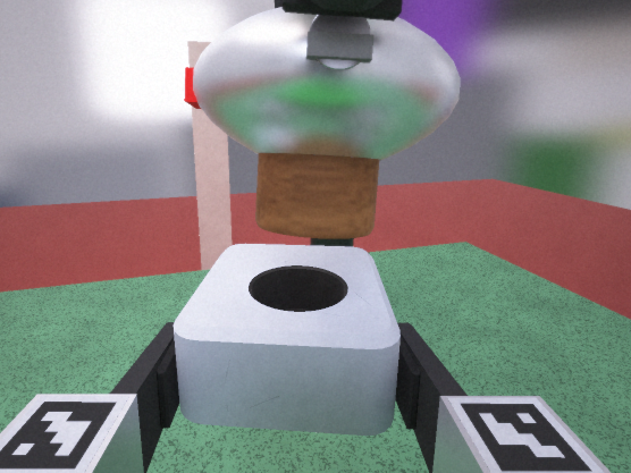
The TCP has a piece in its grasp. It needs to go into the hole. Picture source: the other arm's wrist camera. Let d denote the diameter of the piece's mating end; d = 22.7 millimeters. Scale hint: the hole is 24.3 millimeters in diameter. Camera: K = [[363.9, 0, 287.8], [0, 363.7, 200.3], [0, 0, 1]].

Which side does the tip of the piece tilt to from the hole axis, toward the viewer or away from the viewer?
toward

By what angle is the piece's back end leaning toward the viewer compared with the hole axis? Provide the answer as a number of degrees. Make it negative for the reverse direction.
-8

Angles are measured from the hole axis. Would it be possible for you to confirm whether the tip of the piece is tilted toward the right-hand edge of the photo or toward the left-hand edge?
It is tilted toward the left-hand edge.

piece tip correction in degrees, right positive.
3

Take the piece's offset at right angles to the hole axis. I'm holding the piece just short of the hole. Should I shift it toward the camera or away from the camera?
I should shift it away from the camera.

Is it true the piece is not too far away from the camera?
Yes

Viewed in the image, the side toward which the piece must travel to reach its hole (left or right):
Left

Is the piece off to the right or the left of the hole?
It's off to the right.

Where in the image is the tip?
[313, 227]

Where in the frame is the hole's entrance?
[298, 285]

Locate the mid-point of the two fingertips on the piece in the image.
[316, 66]

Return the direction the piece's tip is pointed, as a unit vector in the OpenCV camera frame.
[-0.06, 0.99, 0.09]

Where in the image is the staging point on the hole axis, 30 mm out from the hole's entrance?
[298, 170]

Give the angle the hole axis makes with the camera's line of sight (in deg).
63

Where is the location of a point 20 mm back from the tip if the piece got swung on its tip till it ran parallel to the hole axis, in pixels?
[315, 121]

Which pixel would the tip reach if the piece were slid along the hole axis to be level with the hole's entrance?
[312, 328]

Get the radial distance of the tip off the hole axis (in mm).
19.5
